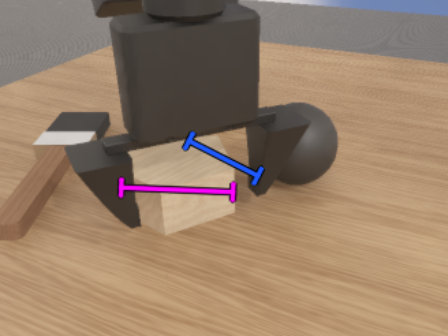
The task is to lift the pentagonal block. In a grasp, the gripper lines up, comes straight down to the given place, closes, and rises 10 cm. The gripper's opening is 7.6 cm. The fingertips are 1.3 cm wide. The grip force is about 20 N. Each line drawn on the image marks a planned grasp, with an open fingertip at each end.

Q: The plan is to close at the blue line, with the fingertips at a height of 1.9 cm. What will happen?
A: It slips out as the fingers close.
